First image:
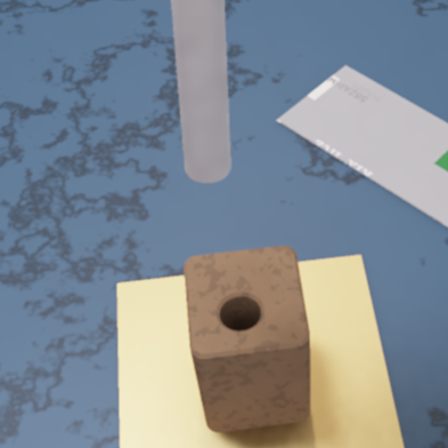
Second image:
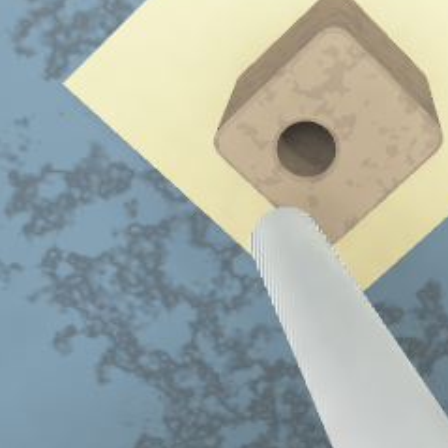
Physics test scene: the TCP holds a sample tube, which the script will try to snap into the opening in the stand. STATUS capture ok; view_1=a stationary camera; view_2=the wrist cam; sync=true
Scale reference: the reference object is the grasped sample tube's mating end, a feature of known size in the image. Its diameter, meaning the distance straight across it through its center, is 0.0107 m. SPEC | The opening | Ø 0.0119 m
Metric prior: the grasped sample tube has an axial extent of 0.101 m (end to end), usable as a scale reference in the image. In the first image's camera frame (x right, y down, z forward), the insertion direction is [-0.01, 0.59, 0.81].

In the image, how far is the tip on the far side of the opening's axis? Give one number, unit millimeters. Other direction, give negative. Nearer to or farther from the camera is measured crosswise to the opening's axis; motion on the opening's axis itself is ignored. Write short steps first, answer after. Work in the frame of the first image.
The first image: tip at (208, 171), opening at (240, 311)
The second image: tip at (284, 239), opening at (306, 150)
Let g be the gap along the axis, d the offset away from the first image's camera, and s the offset to the right in the first image
s ≈ -3.4 mm
In the first image it looks 33.4 mm out along the axis: 0.56 g + 0.83 d + 0.01 s = 33.4
In the second image it looks 13.7 mm out along the axis: 0.3 g - 0.75 d + 0.58 s = 13.7
Solving: g = 56.9 mm, d = 1.9 mm
Answer: 1.9

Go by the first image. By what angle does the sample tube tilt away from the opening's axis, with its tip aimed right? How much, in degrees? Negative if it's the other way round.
-4

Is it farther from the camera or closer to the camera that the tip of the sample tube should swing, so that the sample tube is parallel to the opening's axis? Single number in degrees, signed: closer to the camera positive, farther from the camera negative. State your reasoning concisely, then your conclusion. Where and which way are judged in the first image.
Tip at (208, 171)
30 mm back along its center line: (201, 52)
If it were straight, that would be at (194, 71)
The difference has a component of 20.1 px farther from the camera
At about 3.18 px/mm, that's 20.1 / 3.18 = 6.3 mm
Its back end leans asin(6.3 / 30) = 12° that way, so its tip points closer to the camera
Answer: -12
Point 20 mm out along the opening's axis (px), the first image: (235, 269)
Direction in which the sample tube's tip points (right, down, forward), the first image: [-0.04, 0.75, 0.66]
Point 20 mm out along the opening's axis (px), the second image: (302, 182)
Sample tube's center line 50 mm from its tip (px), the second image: (348, 358)
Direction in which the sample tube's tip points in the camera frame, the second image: [-0.28, -0.22, 0.94]
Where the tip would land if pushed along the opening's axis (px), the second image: (299, 133)
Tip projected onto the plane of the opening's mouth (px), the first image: (227, 308)
